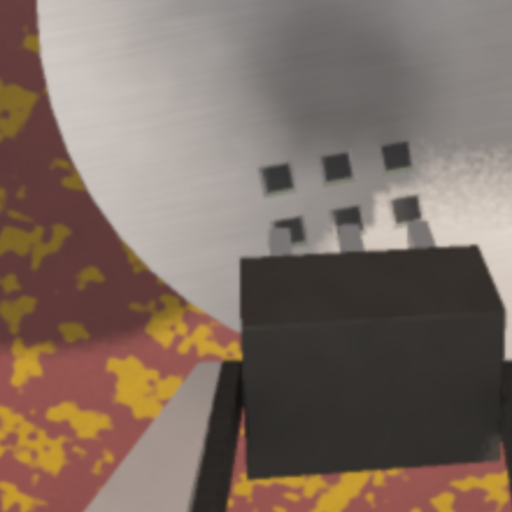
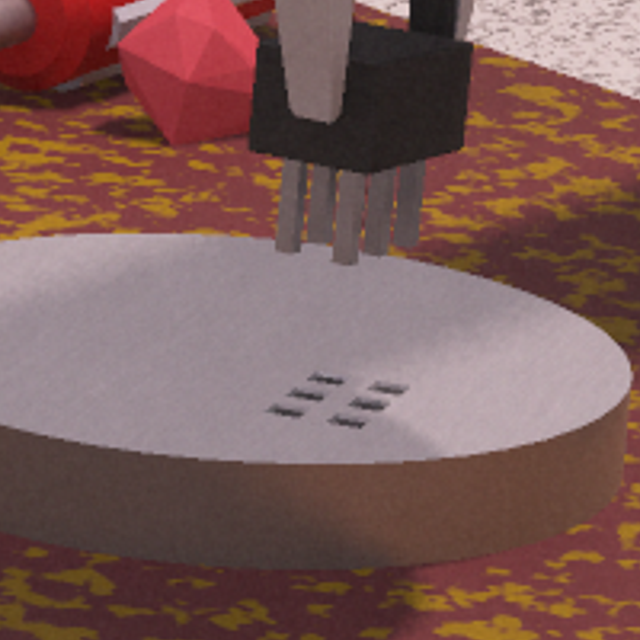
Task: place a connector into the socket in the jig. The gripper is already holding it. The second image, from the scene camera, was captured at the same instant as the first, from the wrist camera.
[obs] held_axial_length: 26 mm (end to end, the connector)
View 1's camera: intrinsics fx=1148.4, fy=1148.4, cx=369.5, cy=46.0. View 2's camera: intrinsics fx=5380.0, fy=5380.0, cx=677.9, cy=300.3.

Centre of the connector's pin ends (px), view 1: (348, 264)
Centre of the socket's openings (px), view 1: (342, 195)
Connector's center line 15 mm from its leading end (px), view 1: (362, 334)
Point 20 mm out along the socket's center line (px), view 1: (348, 271)
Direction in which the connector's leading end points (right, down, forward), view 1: [-0.11, -0.31, 0.95]
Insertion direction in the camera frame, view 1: [-0.05, -0.32, 0.95]
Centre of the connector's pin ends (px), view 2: (346, 248)
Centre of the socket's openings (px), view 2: (338, 399)
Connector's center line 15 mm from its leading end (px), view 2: (358, 130)
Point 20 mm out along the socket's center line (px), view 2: (350, 245)
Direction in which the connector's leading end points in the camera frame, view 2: [-0.11, 0.97, 0.21]
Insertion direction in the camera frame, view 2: [-0.09, 0.96, 0.27]
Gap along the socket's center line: 0.0195 m
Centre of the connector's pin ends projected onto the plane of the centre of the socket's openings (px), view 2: (334, 398)
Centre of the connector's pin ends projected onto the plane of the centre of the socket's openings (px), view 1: (343, 191)

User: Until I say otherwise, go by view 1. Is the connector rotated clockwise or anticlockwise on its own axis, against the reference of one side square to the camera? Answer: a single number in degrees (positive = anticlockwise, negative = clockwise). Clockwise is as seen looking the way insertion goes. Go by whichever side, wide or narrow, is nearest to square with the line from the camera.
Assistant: -10

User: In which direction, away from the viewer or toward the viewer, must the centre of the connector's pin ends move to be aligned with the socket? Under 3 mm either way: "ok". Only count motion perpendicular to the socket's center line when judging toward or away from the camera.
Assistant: ok

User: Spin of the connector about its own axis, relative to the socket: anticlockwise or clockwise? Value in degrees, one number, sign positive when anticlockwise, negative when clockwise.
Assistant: -10

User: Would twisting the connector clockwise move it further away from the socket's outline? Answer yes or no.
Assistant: Yes

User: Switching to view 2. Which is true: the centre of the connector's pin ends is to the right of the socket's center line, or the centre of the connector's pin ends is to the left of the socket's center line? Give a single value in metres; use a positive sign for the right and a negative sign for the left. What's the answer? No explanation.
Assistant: -0.0005
